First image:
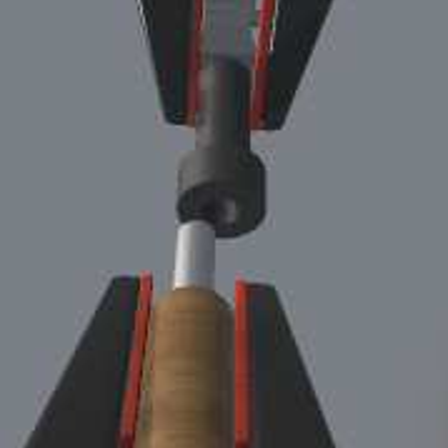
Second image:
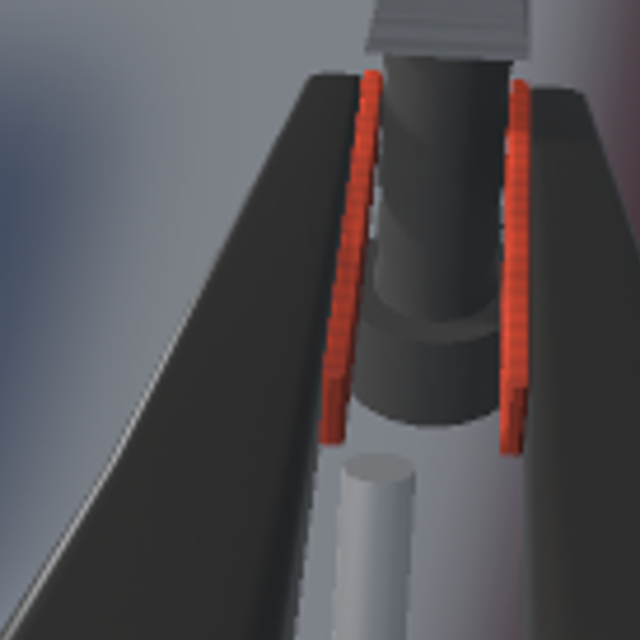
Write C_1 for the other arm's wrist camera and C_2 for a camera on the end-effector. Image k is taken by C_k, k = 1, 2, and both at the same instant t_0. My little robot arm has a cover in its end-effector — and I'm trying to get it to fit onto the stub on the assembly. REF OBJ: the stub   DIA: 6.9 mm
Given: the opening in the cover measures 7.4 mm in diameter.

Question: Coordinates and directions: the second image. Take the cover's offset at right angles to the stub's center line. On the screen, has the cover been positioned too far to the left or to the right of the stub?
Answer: It has been positioned too far to the right.
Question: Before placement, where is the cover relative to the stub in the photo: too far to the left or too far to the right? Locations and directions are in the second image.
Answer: It's too far to the right.
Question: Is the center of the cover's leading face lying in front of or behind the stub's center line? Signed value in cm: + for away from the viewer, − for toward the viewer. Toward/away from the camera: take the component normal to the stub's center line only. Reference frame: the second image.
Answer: 0.01
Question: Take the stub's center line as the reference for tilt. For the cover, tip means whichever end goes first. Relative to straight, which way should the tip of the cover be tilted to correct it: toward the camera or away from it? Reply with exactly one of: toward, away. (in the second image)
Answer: toward
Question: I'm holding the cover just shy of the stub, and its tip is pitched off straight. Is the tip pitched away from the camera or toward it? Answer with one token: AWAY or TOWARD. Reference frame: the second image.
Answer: AWAY
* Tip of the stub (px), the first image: x=196, y=237
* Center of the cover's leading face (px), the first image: x=220, y=211
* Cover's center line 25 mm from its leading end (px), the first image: x=223, y=118
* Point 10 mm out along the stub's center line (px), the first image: x=198, y=209
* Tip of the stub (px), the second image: x=379, y=467
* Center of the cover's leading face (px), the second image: x=432, y=365
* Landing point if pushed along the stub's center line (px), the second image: x=425, y=468
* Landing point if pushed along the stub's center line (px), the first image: x=220, y=239
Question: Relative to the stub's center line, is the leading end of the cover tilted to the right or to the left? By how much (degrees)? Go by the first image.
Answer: Left, 0.1°
